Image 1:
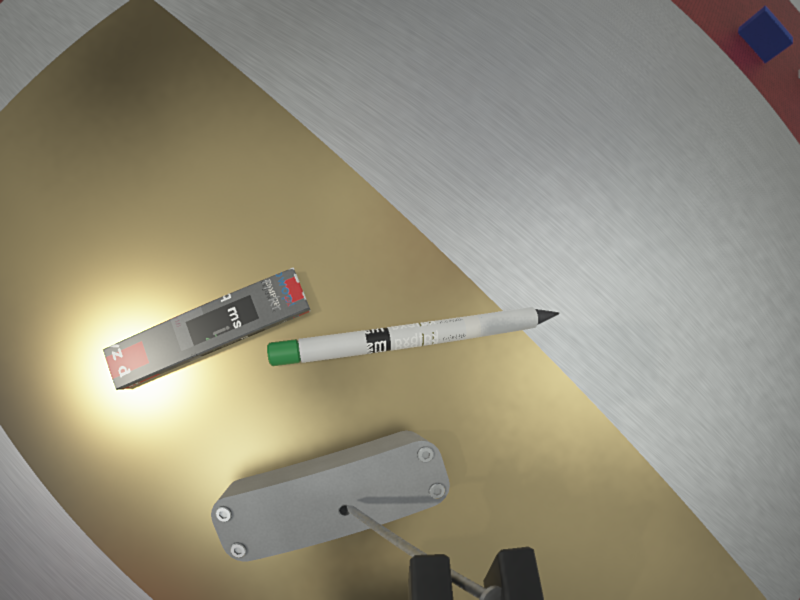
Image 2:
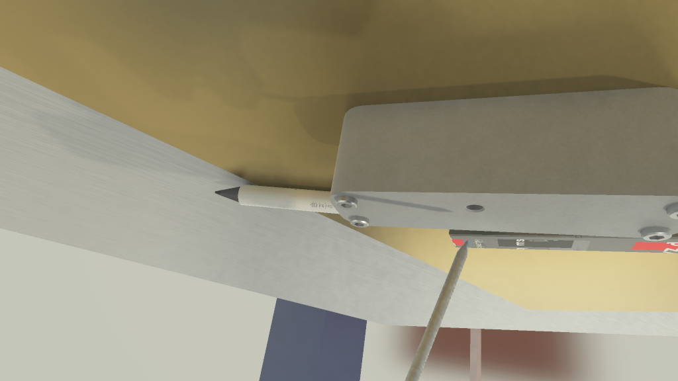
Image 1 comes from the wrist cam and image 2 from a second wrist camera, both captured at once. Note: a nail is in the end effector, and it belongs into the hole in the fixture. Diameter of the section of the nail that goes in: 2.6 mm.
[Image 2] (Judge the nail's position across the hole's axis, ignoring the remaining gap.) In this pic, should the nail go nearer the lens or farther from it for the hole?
Nearer
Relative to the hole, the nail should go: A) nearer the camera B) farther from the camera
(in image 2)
A
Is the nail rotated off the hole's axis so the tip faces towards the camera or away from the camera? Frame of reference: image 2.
away
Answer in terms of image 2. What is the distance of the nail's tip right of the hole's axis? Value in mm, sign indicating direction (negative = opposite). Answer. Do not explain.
-1.6
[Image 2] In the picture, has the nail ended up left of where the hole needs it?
Yes
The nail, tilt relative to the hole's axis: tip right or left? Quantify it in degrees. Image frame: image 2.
right, 18 degrees
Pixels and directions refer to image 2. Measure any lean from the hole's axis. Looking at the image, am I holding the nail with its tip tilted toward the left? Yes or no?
No
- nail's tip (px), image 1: (347, 506)
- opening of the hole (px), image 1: (345, 510)
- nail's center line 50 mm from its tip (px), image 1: (429, 562)
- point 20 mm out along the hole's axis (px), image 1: (348, 530)
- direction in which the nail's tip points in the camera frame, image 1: [-0.49, 0.14, 0.86]
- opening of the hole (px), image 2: (474, 208)
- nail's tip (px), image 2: (467, 240)
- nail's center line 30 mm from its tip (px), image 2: (422, 353)
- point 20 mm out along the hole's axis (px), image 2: (473, 288)
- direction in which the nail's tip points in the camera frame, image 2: [0.47, -0.80, 0.37]
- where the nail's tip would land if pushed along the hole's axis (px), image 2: (467, 214)
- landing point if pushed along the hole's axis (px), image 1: (345, 499)
